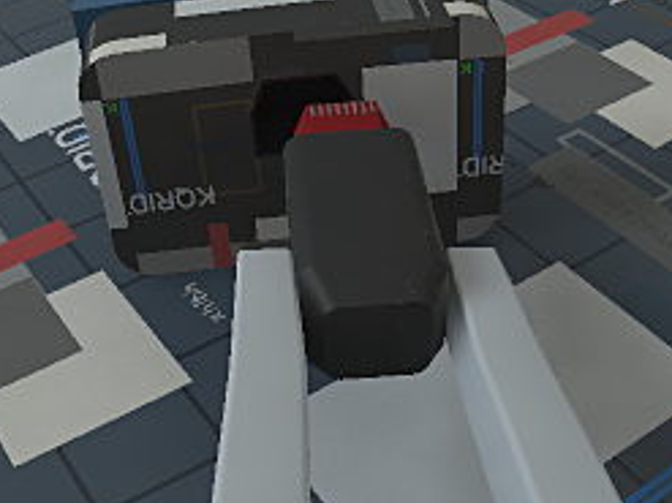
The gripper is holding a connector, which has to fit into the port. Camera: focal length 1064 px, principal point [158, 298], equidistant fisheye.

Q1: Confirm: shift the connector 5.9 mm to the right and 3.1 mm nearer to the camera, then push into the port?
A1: No. That move goes the wrong way. Move the connector 5.9 mm to the left and 3.1 mm nearer to the camera. Then guide it straight in.
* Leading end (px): [342, 136]
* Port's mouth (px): [303, 114]
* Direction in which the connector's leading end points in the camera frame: [0.04, -0.66, 0.75]
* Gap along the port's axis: 4.9 mm
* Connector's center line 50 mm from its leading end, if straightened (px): [385, 329]
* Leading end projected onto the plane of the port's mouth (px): [338, 122]
